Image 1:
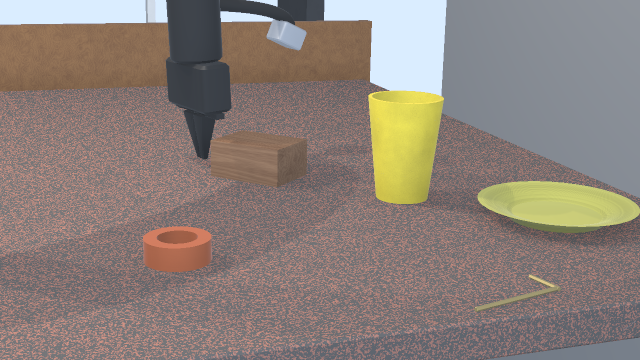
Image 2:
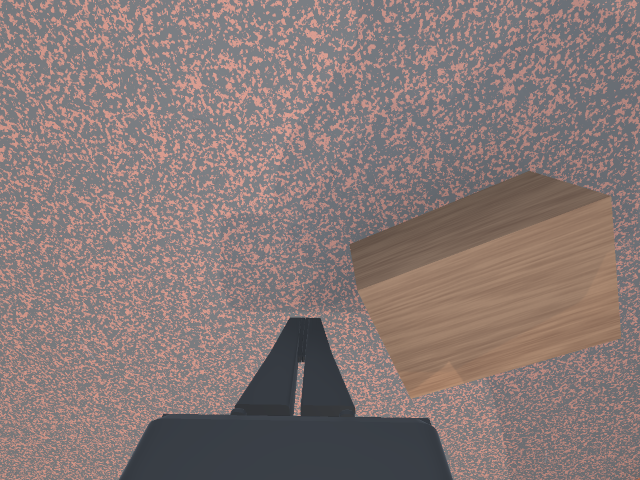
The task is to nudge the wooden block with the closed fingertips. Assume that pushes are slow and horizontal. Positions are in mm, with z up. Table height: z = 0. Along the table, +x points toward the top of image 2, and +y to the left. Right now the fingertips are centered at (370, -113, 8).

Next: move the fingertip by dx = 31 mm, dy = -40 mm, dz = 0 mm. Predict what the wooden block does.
It slides, and turns clockwise by about 15° (seen from above).
